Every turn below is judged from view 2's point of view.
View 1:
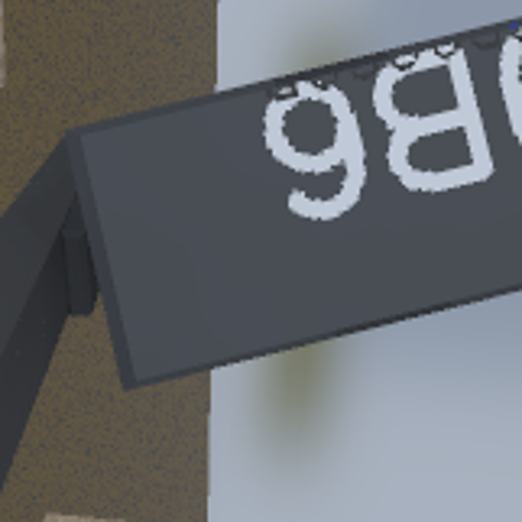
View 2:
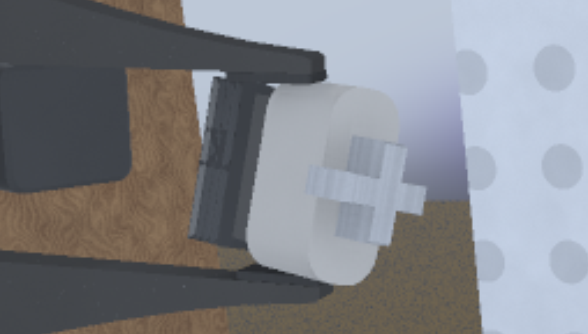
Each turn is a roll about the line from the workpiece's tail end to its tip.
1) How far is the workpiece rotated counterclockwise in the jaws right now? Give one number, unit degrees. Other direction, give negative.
-15.0

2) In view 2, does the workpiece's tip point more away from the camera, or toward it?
Toward

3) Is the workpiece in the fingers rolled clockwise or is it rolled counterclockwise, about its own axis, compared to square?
Clockwise
